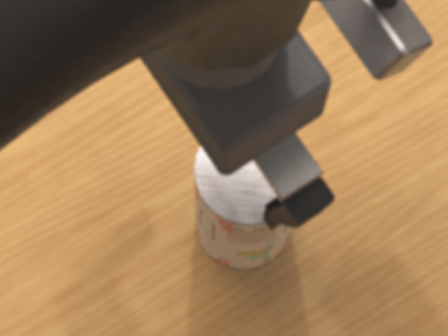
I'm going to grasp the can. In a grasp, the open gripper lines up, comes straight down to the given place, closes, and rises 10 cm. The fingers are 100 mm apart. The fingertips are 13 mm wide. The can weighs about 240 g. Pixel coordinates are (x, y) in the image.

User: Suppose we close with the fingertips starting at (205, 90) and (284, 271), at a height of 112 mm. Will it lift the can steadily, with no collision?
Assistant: Yes
